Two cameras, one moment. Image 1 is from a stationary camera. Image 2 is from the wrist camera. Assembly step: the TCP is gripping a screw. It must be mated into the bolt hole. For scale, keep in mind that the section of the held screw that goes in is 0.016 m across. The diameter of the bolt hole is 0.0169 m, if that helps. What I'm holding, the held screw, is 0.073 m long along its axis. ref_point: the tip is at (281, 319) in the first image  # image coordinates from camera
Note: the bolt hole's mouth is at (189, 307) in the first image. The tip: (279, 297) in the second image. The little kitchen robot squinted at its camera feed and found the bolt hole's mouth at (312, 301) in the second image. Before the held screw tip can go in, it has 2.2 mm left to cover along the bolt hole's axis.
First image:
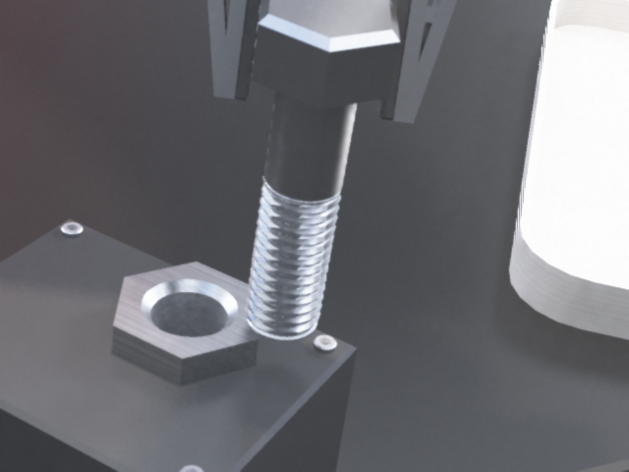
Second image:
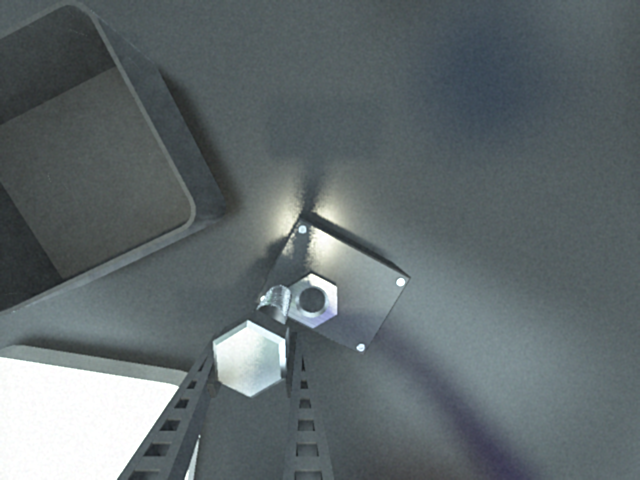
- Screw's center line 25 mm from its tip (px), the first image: (296, 224)
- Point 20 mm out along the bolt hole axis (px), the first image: (195, 229)
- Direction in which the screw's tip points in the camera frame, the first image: [-0.14, 0.80, 0.58]
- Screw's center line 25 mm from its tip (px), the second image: (272, 312)
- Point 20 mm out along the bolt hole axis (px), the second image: (311, 315)
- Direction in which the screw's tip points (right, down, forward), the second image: [0.00, -0.10, 0.99]
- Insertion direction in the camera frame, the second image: [-0.02, -0.15, 0.99]
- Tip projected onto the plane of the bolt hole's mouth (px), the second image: (279, 296)
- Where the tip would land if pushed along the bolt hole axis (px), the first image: (280, 327)
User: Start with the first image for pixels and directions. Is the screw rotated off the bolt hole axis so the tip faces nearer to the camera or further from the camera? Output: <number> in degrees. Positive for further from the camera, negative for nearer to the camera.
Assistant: +3.0
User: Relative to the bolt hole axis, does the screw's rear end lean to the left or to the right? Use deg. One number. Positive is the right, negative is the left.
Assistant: +1.1
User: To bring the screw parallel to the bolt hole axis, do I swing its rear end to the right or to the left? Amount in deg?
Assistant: 1.1° left
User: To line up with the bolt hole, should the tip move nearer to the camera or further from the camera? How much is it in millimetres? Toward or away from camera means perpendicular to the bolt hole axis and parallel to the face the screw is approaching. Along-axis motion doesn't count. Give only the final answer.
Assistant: 4.0 mm further
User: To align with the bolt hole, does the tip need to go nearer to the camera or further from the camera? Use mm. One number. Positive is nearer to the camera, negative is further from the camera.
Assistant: -4.0
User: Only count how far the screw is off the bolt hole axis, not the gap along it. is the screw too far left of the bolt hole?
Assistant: no
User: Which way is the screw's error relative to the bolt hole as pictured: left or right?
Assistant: Right
